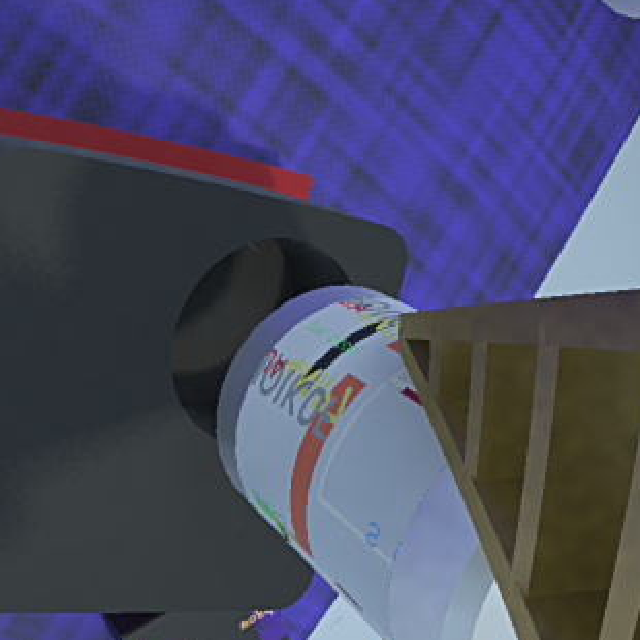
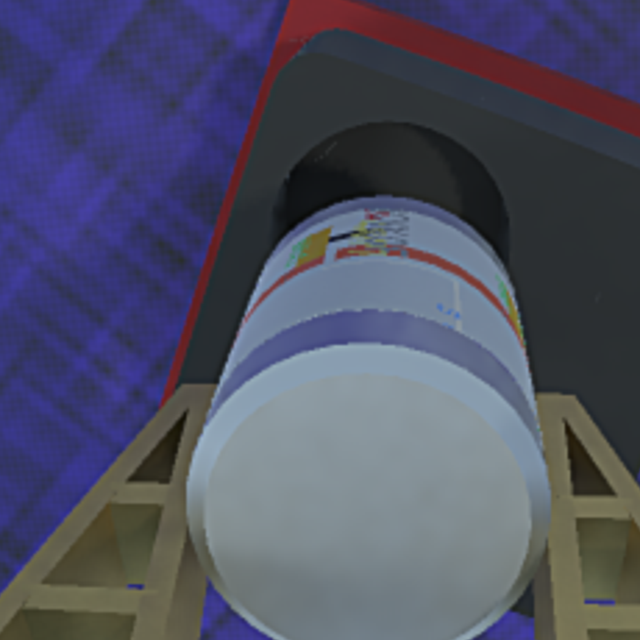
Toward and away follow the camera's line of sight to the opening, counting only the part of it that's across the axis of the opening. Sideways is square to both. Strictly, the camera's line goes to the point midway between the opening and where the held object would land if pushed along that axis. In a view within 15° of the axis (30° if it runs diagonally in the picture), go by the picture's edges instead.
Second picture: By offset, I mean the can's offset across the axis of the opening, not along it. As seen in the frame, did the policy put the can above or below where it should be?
Below
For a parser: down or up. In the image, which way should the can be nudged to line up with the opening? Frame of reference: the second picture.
up
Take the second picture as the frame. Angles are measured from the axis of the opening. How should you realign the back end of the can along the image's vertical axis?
Tilt it up
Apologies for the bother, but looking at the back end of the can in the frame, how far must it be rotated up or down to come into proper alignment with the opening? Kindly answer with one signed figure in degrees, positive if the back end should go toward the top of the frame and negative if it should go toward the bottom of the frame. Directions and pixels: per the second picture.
+3°
